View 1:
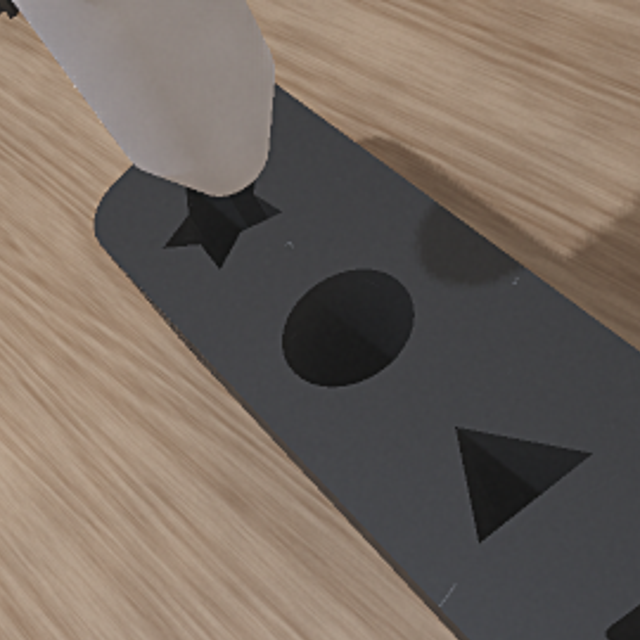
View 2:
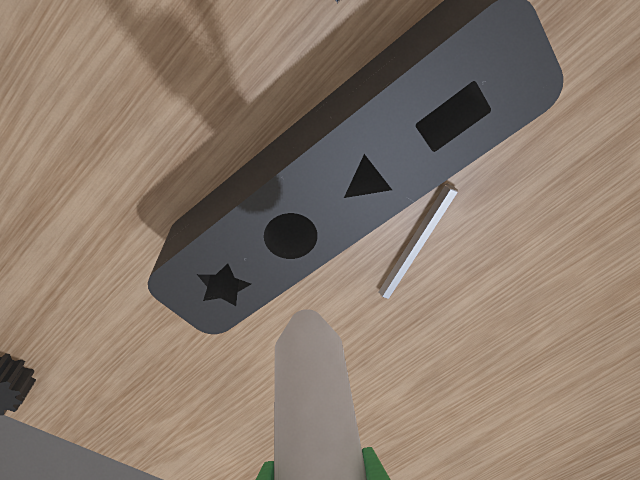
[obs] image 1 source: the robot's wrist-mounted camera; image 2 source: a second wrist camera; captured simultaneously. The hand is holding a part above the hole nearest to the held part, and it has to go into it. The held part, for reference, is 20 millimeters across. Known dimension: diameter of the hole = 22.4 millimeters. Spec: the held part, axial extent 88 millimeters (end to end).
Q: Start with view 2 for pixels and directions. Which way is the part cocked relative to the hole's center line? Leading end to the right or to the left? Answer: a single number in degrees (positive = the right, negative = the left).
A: -1
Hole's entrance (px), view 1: [345, 327]
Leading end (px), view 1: [231, 162]
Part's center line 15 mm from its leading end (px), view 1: [184, 85]
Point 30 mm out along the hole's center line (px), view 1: [288, 227]
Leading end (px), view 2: [306, 321]
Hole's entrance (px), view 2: [290, 236]
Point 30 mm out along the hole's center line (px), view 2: [292, 280]
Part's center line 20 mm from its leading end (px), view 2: [310, 370]
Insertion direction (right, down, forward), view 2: [-0.07, -0.53, 0.85]
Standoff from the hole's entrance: 51.0 mm
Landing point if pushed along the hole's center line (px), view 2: [300, 237]
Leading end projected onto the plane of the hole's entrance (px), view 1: [342, 348]
